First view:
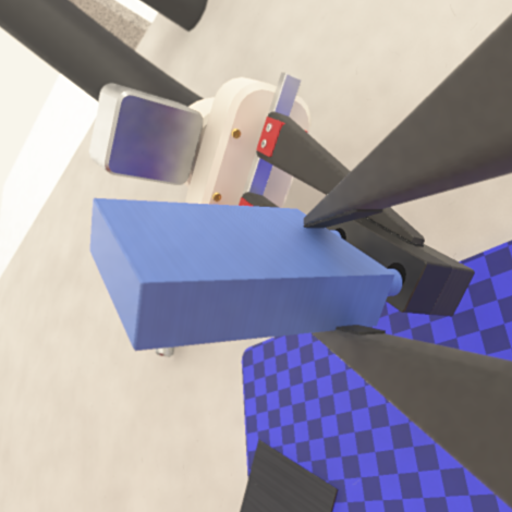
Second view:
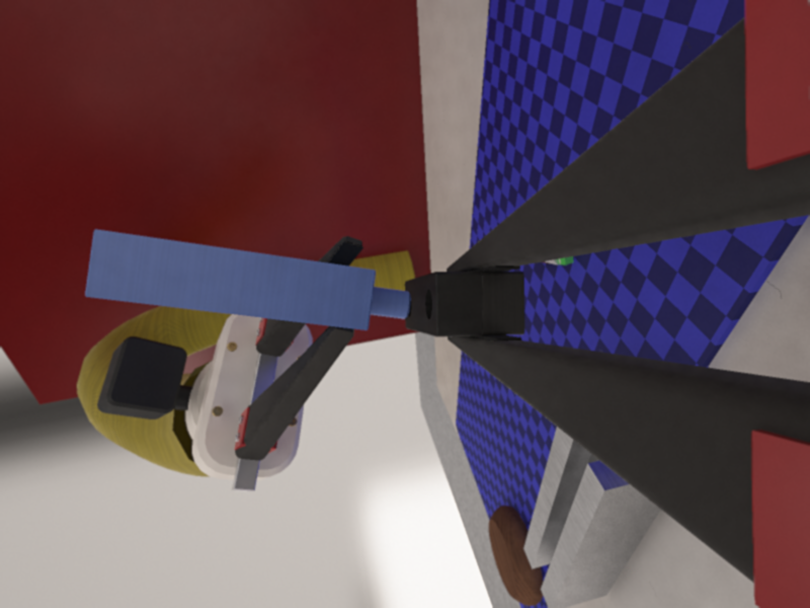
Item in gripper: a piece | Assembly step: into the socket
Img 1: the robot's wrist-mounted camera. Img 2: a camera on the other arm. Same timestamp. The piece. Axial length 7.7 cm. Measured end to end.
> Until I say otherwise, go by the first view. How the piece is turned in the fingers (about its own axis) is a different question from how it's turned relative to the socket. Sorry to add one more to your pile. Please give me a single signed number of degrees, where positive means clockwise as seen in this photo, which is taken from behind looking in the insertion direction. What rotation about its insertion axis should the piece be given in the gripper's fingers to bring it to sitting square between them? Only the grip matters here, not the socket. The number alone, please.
-27
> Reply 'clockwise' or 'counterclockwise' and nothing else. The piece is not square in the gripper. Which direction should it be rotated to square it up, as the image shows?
counterclockwise
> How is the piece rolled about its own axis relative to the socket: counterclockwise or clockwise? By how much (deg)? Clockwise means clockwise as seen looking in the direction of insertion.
1° clockwise
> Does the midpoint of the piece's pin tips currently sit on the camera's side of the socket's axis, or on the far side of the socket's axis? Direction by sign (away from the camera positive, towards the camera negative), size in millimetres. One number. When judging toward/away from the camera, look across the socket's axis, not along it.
-4.4
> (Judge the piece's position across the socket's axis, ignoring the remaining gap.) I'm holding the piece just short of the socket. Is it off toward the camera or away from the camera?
It's off toward the camera.
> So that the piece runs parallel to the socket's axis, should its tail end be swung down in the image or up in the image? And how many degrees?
8° up
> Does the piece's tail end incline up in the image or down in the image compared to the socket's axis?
down
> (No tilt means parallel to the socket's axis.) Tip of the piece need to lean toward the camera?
No
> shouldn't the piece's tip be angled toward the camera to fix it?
no
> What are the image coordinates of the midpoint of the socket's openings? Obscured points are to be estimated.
(364, 256)
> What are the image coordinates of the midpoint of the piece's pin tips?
(362, 260)
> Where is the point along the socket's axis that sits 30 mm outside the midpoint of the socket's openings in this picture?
(291, 243)
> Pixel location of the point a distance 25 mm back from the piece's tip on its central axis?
(295, 261)
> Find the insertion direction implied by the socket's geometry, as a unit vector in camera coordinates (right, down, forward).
[0.83, 0.09, 0.56]
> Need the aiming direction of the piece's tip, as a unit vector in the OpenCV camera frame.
[0.87, -0.03, 0.50]
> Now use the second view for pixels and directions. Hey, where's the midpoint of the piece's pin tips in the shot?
(399, 304)
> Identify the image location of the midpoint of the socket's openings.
(417, 304)
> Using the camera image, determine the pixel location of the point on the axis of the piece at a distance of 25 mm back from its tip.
(319, 293)
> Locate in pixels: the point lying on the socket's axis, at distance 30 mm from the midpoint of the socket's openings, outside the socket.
(317, 305)
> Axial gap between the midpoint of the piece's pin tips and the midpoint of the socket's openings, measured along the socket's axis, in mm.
5.0 mm
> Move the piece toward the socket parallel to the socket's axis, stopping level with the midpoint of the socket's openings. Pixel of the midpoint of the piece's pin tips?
(414, 304)
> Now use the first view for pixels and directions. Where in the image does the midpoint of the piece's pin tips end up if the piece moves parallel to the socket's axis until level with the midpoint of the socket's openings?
(373, 262)
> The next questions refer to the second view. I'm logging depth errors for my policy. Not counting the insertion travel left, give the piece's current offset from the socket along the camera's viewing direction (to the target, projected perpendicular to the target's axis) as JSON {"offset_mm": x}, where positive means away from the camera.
{"offset_mm": 4.6}
